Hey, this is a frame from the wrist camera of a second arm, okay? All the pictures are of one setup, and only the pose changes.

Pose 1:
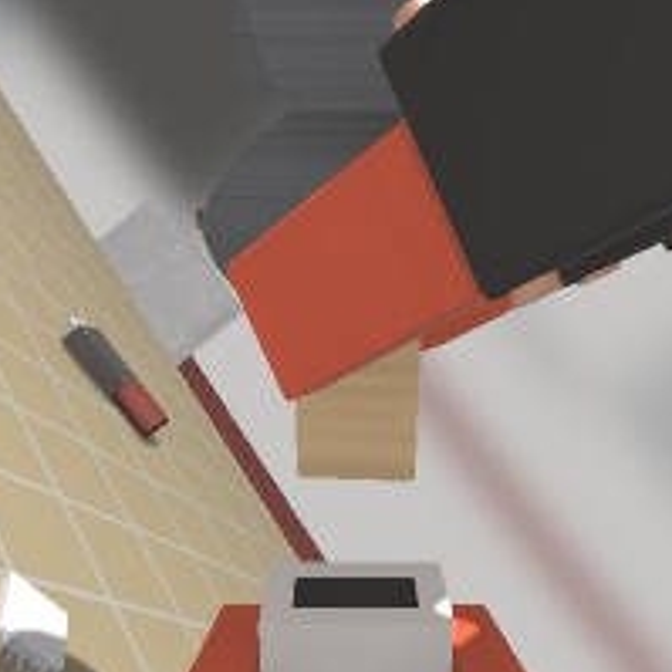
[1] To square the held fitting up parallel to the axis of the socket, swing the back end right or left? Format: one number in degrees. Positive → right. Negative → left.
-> 0

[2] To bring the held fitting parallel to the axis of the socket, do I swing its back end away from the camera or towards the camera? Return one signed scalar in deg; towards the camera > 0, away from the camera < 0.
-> 0

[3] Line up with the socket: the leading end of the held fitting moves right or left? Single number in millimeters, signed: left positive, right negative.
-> 0.1

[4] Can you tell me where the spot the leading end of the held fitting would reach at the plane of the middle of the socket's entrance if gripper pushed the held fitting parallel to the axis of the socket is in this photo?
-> (356, 582)

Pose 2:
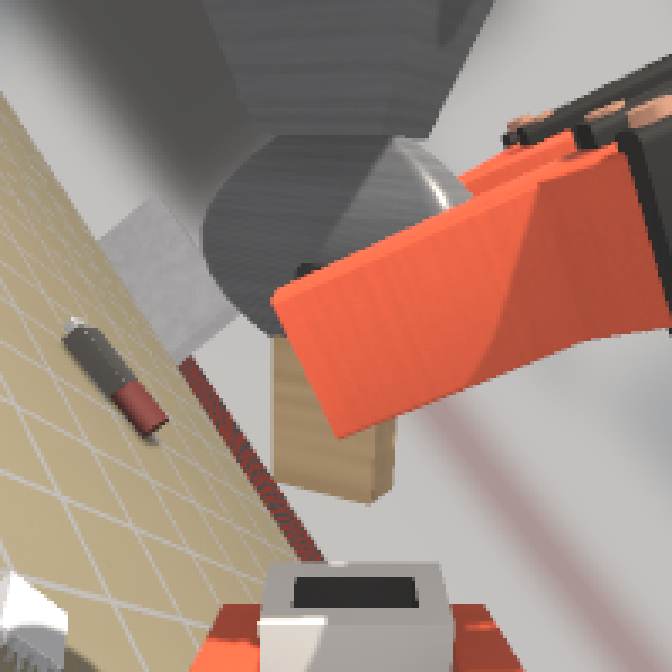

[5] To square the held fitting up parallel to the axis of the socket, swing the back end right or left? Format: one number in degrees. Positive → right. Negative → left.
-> -2

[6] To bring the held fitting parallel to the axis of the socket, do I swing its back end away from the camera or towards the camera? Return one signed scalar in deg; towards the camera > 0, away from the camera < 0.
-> 2

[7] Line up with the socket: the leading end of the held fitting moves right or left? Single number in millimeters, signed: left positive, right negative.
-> -4.1

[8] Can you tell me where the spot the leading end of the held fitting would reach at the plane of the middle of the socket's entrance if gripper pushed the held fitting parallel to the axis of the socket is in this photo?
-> (331, 580)

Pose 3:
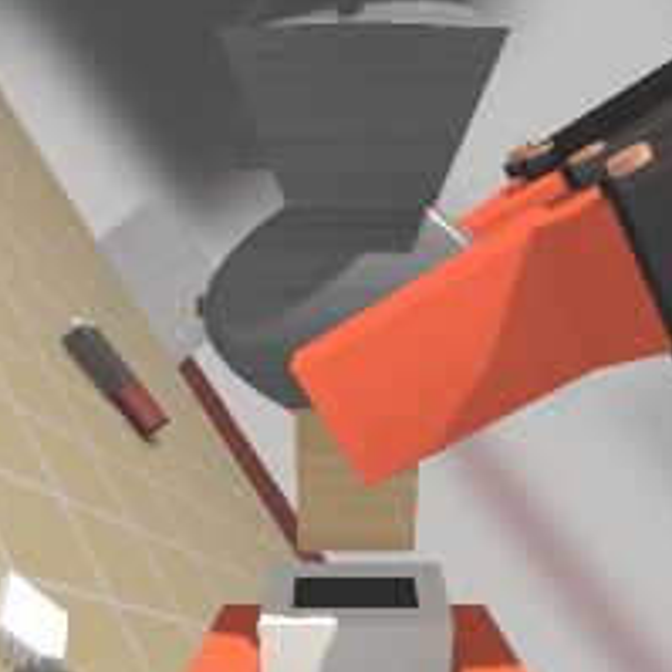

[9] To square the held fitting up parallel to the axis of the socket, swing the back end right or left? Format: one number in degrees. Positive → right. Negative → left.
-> 0

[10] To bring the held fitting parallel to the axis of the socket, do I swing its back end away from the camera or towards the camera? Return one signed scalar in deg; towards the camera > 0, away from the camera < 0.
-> 0

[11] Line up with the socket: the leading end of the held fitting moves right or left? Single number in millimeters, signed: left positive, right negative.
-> 0.0

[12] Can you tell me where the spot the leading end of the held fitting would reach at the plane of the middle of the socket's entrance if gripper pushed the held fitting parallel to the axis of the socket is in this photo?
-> (355, 591)

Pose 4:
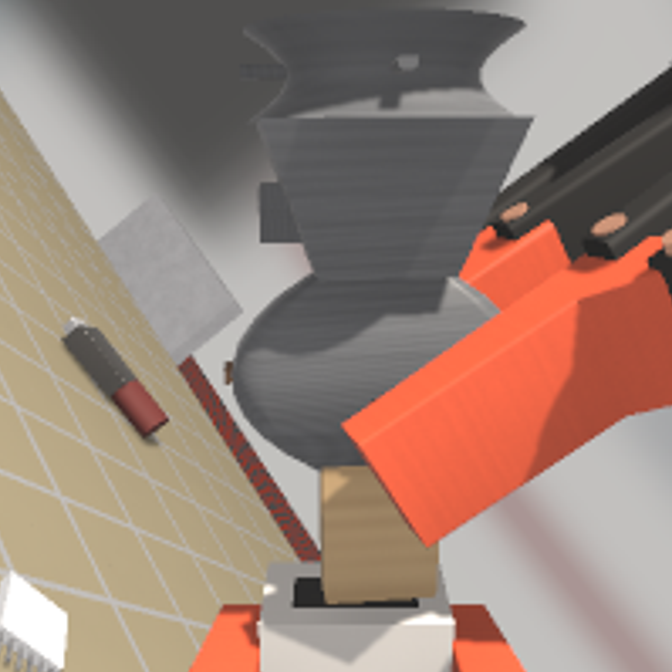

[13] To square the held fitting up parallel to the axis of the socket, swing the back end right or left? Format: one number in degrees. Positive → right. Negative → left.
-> 1

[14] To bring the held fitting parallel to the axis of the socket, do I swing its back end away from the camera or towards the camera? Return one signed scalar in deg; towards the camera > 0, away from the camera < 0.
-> 1

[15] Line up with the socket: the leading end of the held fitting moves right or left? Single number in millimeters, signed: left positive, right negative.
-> 3.9

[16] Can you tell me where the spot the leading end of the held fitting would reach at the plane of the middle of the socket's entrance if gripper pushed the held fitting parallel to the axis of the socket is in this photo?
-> (377, 591)

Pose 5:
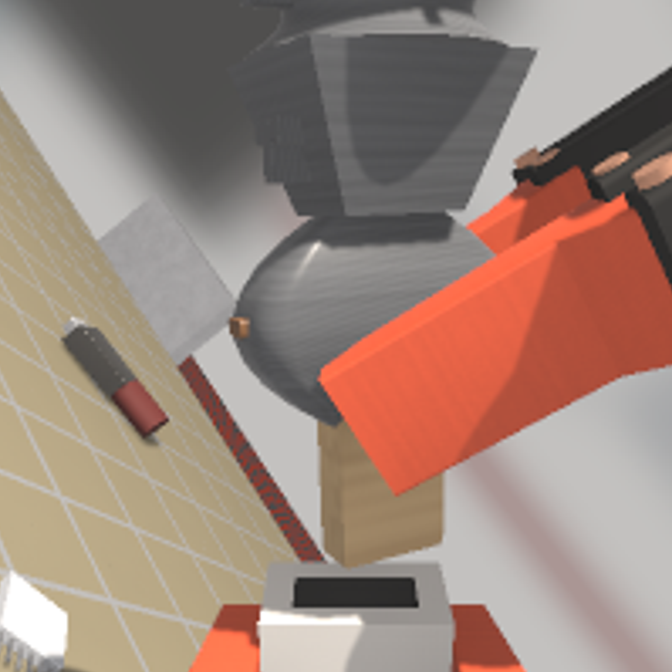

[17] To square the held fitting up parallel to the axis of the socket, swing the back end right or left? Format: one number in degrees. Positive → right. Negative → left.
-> 2

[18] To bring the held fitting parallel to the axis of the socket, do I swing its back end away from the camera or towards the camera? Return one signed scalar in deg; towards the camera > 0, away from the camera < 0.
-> 4

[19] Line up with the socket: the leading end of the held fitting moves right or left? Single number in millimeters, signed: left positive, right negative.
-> 4.7

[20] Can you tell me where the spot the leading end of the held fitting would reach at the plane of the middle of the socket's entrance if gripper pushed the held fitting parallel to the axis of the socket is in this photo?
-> (382, 590)

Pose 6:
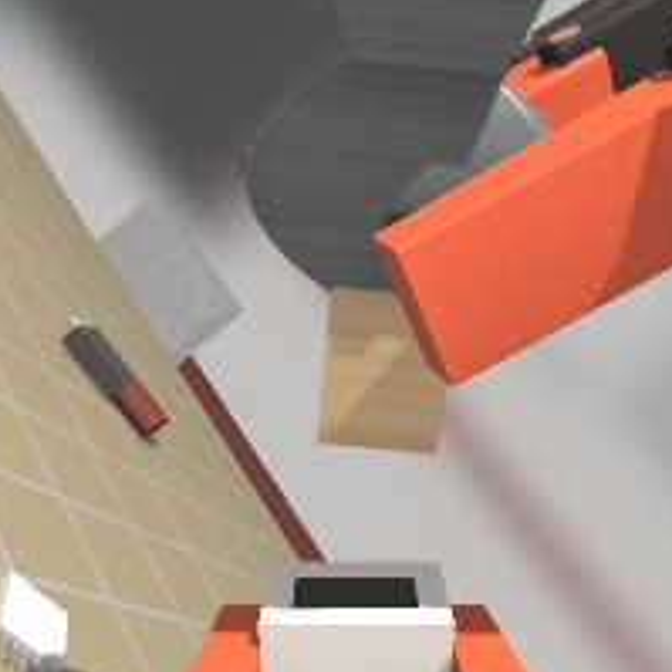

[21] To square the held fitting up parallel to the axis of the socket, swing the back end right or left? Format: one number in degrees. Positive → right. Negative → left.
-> -5

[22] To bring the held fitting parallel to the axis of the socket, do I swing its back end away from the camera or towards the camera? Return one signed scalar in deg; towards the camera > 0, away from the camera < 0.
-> -3

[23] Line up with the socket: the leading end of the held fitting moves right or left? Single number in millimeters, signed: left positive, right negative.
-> 3.2

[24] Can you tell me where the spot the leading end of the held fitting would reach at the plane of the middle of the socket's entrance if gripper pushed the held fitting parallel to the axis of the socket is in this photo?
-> (373, 582)

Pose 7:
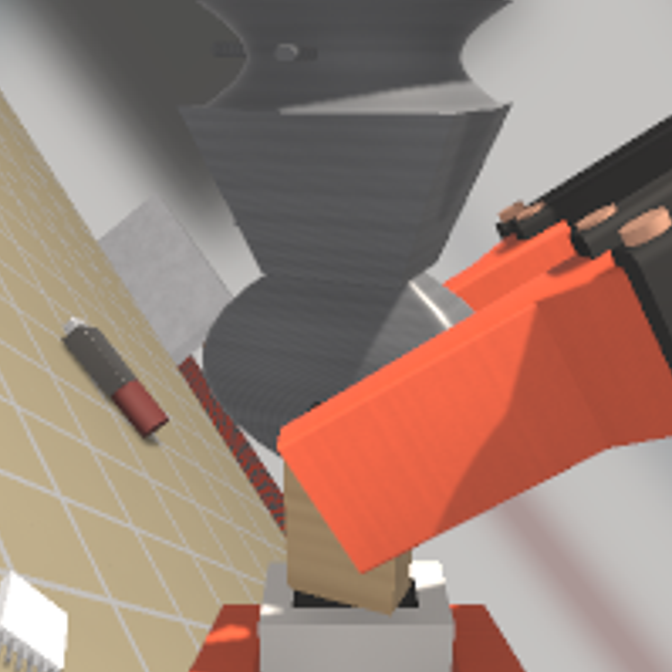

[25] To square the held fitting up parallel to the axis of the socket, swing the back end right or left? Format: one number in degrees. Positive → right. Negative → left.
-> 0

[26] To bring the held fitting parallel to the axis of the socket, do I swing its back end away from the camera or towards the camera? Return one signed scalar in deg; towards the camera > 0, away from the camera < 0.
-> -5

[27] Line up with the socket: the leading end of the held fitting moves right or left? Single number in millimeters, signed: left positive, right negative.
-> -1.2

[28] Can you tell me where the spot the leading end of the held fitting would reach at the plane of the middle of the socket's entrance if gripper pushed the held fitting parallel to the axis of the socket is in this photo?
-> (348, 600)

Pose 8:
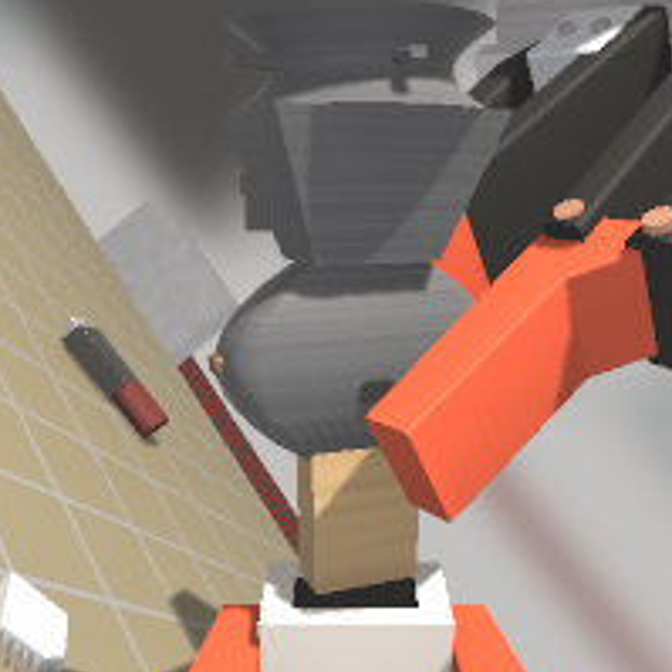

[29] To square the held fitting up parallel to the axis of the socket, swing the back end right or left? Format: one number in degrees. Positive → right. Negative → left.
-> 0

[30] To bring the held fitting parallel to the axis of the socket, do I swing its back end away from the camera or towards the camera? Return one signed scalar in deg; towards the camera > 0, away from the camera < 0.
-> 3

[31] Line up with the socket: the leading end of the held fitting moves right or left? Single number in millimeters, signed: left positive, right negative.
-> 0.5

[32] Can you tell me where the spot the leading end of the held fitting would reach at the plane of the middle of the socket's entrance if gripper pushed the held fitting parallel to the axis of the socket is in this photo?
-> (358, 582)
